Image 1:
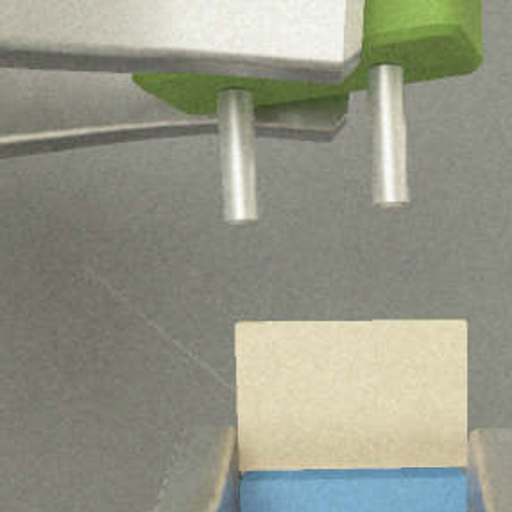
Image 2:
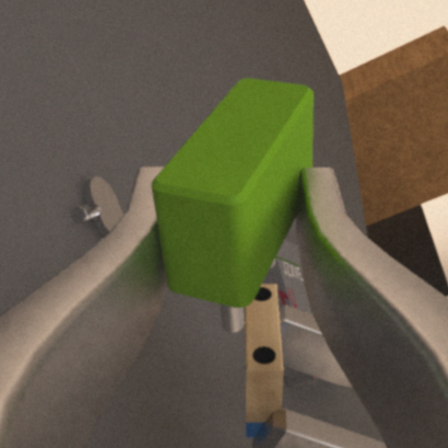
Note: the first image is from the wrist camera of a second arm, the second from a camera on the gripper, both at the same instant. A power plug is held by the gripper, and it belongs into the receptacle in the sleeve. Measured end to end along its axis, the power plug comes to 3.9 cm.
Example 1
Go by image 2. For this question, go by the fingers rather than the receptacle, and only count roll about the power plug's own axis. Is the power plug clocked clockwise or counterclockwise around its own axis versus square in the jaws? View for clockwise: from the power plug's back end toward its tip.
Clockwise
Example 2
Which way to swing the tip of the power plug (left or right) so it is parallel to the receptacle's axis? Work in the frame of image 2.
Left
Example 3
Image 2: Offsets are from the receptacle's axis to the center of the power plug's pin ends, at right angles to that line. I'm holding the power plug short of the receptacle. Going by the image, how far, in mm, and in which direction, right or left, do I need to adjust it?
3 mm, right
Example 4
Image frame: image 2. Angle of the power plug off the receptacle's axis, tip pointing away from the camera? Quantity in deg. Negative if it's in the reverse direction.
2
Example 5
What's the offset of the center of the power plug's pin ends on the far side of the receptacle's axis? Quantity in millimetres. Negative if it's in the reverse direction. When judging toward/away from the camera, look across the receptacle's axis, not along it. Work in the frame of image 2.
-4
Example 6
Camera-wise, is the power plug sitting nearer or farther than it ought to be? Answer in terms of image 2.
nearer
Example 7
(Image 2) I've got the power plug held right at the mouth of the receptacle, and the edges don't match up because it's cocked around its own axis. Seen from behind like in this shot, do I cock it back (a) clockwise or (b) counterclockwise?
b
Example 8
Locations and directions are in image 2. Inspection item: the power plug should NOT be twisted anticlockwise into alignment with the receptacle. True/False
False
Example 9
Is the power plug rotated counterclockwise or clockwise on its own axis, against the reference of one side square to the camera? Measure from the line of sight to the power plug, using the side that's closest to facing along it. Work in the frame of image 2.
Clockwise
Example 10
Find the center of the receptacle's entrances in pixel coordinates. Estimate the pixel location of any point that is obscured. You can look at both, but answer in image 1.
[350, 322]
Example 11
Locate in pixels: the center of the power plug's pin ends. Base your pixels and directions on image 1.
[315, 218]
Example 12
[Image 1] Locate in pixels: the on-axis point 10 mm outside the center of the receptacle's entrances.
[349, 235]
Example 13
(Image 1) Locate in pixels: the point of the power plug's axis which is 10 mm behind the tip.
[310, 132]
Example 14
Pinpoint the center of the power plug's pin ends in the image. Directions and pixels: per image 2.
[250, 293]
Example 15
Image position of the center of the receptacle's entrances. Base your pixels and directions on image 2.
[262, 323]
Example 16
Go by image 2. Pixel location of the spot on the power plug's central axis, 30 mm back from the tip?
[242, 174]
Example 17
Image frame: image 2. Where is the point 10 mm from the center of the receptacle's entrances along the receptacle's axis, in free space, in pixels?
[263, 289]
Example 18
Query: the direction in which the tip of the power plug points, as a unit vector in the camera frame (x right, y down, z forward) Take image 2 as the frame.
[0.05, 0.81, 0.59]
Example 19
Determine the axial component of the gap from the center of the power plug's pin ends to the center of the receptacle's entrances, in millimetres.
12 mm
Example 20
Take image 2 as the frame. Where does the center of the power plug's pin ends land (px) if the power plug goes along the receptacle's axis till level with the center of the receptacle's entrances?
[249, 335]
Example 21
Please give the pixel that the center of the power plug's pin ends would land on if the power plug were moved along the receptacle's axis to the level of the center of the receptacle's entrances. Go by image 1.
[317, 323]
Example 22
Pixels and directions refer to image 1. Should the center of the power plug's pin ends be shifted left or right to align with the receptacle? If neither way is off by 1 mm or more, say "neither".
Right
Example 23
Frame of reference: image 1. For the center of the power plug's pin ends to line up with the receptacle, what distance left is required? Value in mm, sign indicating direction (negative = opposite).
-4
